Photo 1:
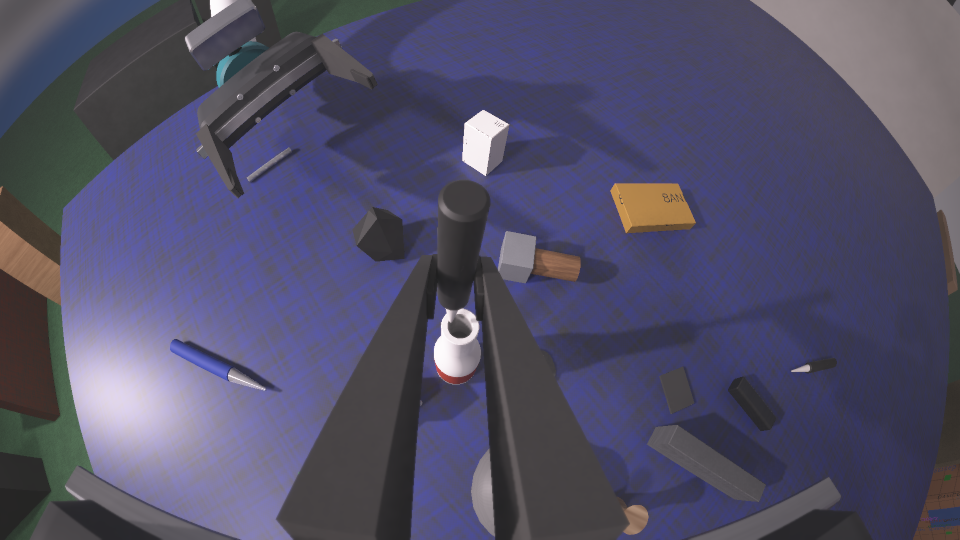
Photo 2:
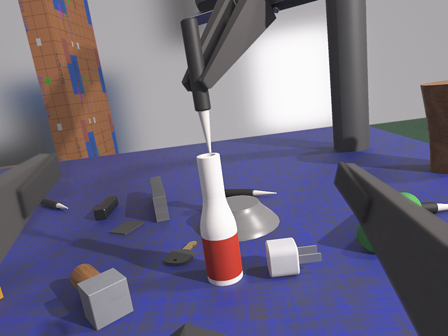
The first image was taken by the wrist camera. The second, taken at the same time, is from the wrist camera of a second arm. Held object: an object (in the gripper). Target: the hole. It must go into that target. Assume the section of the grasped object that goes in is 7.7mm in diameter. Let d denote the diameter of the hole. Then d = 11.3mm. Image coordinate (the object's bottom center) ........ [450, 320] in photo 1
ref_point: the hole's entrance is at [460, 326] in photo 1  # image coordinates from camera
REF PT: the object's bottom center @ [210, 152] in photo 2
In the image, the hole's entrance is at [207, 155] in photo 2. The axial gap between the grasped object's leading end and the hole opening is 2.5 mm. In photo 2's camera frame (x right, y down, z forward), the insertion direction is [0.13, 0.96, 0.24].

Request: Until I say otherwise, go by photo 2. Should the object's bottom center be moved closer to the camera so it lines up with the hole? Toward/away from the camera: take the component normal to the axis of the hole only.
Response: no

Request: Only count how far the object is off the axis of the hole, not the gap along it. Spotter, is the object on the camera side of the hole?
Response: Yes

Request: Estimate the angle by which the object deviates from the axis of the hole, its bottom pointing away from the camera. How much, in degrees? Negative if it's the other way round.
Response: -0.9

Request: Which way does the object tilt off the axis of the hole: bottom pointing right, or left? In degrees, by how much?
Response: 1.0° right
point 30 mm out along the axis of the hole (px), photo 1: [462, 303]
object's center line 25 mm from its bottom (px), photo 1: [453, 300]
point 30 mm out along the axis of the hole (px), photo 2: [201, 113]
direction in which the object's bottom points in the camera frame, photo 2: [0.15, 0.96, 0.22]
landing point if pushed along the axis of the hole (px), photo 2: [210, 155]
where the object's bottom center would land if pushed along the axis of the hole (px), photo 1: [450, 322]

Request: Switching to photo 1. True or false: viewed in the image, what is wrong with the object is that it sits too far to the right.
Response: False

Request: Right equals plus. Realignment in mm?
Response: 4.2 mm

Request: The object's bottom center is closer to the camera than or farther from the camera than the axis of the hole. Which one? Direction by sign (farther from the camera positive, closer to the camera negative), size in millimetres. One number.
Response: 1.4

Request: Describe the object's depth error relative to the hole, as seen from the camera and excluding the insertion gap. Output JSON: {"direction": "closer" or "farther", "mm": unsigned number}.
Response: {"direction": "farther", "mm": 1.4}
